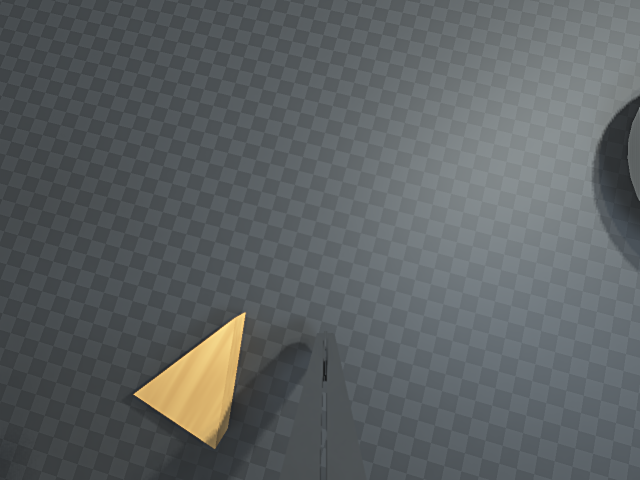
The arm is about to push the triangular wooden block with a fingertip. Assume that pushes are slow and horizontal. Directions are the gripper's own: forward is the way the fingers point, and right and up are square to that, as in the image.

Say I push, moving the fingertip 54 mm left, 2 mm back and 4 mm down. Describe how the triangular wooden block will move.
It slides, and turns counterclockwise by about 20° (seen from above).

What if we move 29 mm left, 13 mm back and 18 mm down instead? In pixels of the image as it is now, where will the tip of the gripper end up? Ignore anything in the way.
[258, 393]

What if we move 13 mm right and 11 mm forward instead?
[351, 325]
